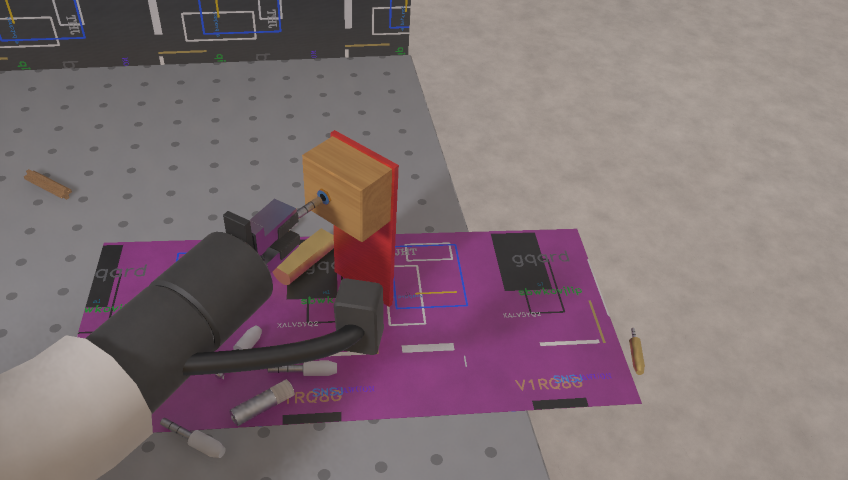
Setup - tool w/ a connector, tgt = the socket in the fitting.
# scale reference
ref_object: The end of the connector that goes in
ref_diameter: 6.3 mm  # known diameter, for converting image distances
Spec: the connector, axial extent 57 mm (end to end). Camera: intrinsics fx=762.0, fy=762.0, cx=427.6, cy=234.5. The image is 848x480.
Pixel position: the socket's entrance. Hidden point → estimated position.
(322, 197)

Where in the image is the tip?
(320, 199)

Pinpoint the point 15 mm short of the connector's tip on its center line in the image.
(306, 208)

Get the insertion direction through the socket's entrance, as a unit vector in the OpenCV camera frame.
[0.62, -0.51, 0.60]

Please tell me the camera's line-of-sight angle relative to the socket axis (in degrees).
58

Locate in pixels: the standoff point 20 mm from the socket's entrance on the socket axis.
(304, 209)

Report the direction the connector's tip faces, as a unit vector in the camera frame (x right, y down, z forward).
[0.62, -0.51, 0.60]

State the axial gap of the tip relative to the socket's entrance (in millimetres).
3

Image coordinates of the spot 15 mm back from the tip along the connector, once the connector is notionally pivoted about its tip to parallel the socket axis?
(306, 208)

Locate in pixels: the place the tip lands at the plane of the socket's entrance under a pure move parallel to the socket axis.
(323, 197)
